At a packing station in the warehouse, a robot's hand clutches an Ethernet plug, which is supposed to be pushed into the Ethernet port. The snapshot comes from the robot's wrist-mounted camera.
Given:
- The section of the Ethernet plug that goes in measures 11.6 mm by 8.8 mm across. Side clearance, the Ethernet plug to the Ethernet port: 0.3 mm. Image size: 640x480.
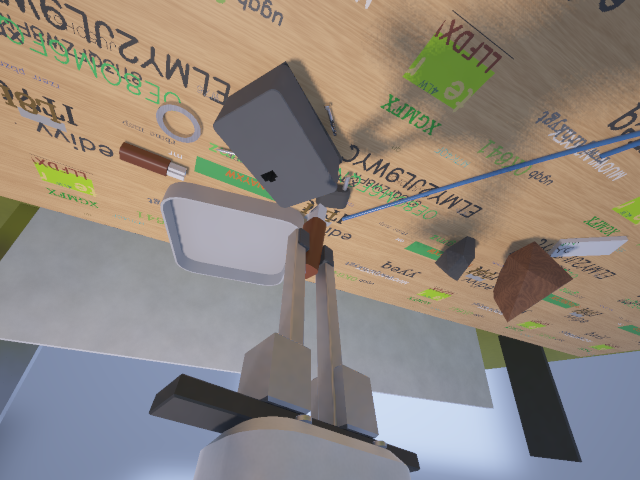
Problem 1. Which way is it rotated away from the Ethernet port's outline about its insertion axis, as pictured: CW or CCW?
CCW

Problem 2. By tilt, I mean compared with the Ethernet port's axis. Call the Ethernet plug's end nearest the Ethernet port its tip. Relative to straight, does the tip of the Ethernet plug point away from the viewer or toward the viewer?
away

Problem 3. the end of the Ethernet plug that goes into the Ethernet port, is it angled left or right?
right

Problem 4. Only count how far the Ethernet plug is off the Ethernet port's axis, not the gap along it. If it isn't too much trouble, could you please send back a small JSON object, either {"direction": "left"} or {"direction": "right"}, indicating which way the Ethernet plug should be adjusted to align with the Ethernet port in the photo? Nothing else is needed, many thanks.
{"direction": "left"}

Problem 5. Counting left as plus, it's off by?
-40.8 mm

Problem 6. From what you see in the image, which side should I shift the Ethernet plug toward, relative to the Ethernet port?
The left
